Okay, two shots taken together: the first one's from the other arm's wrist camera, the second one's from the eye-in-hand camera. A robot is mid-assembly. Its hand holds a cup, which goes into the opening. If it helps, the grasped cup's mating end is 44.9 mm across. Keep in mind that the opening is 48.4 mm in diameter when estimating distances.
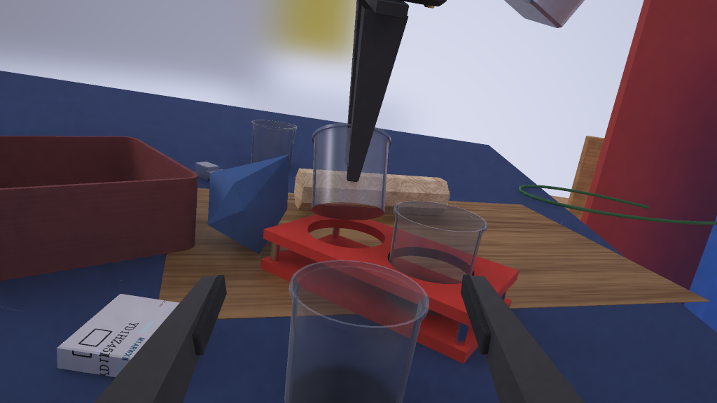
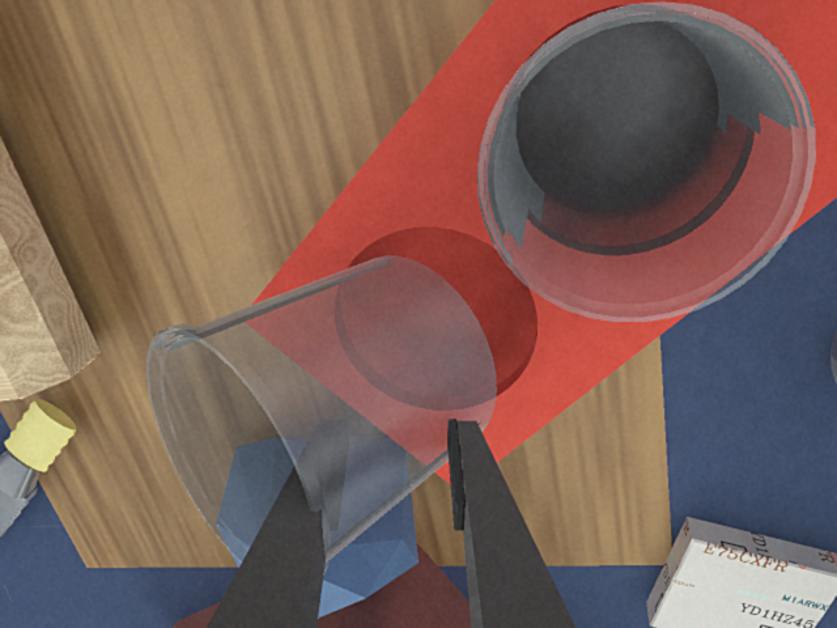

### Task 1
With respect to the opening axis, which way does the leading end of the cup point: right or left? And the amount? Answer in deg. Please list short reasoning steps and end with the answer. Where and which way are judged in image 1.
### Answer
Leading end at x=348, y=211
10 mm back along its center line: x=348, y=196
If it were straight, that would be at x=350, y=196
The difference has a component of 1.4 px left
At about 1.63 px/mm, that's 1.4 / 1.63 = 0.9 mm
Its rear end leans asin(0.9 / 10) = 5° that way, so its leading end points right
=> right, 5 degrees
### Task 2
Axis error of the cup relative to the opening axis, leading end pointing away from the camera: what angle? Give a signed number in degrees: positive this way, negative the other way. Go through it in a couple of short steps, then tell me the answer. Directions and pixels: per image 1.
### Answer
If it were straight, the cup would be seen about 72° from end-on
It's seen about 104° from end-on
Its rear end leans 104 - 72 = 32° away from the camera, so its leading end points towards the camera
=> -32
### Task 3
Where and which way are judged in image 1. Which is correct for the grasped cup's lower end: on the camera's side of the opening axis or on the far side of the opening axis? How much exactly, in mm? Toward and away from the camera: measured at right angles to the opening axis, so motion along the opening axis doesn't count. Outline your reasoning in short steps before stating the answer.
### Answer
Image 1: leading end at x=348, y=211, opening at x=346, y=232
Image 2: leading end at x=413, y=353, opening at x=433, y=324
Let g be the gap along the axis, d the offset away from image 1's camera, and s the offset to the right in image 1
s ≈ -1.0 mm
In image 1 it looks 12.8 mm out along the axis: 0.94 g + 0.34 d = 12.8
In image 2 it looks -2.0 mm across the axis (right is positive): -0.99 d - 0.17 s = -2.0
Solving: g = 12.8 mm, d = 2.2 mm
=> far side, 2.2 mm
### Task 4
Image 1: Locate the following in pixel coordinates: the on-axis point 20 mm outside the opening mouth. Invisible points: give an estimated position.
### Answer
x=351, y=202
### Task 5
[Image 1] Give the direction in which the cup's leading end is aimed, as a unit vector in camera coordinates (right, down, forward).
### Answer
[-0.04, 0.96, -0.26]
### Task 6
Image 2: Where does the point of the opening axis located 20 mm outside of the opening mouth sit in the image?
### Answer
x=417, y=368
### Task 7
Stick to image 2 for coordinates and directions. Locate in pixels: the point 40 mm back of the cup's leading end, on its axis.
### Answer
x=263, y=441
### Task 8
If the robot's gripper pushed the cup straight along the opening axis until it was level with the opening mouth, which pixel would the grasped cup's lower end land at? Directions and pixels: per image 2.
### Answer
x=424, y=326
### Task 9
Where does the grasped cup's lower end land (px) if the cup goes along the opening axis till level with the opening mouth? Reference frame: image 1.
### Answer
x=345, y=231
